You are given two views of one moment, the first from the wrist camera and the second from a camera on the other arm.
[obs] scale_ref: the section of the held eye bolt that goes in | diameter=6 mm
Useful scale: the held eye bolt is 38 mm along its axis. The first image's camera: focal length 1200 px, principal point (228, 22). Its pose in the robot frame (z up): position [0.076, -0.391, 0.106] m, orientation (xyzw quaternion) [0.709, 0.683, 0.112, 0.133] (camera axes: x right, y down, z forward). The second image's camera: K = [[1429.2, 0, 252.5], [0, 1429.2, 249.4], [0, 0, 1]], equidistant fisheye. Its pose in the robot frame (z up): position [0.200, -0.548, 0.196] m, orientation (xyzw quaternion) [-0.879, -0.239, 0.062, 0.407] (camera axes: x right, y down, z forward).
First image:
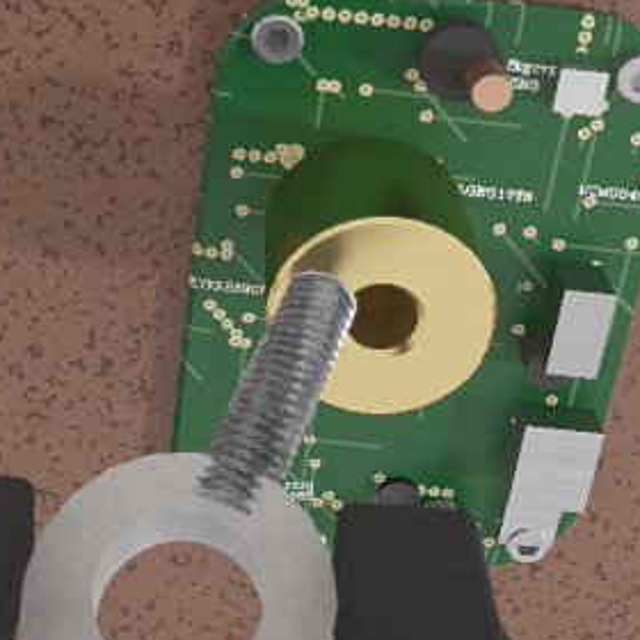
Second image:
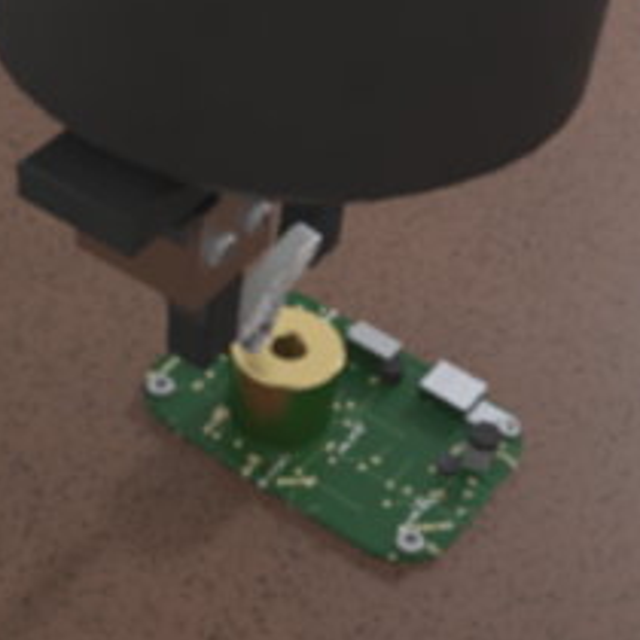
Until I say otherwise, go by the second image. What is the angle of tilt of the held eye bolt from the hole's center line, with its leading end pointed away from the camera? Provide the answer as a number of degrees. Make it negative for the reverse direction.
27
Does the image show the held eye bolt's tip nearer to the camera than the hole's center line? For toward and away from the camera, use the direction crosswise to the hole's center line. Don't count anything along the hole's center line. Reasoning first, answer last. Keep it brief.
The second image: leading end at (251, 337), hole at (288, 345)
The first image: leading end at (323, 294), hole at (381, 321)
Let g be the gap along the axis, d the offset away from the second image's camera, and s the offset to the right in the second image
s ≈ -6.6 mm
In the second image it looks 0.3 mm out along the axis: 0.71 g + 0.71 d + 0.01 s = 0.3
In the first image it looks -4.3 mm across the axis (right is positive): 0.97 d + 0.24 s = -4.3
Solving: g = 3.3 mm, d = -2.8 mm
So: yes
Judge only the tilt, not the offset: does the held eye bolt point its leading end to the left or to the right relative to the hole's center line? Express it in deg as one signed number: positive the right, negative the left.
-5
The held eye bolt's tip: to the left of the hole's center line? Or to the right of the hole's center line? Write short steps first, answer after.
Leading end at (251, 337), hole at (288, 345)
Gap along the axis ≈ 3.4 mm
Pushed straight in, it lands at (249, 351)
Its miss has a component of 37.5 px to the left
Scale that way ≈ 5.71 px/mm
Offset = 37.5 / 5.71 = 6.6 mm
So: left
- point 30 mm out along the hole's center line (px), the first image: (428, 598)
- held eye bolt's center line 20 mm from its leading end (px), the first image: (228, 499)
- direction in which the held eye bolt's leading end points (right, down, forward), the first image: [0.39, -0.55, 0.74]
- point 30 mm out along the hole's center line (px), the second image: (307, 215)
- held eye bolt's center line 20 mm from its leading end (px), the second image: (265, 299)
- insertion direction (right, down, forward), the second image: [-0.09, 0.75, 0.66]
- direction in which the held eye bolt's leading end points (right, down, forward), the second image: [-0.11, 0.36, 0.93]
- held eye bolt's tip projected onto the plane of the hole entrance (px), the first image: (321, 272)
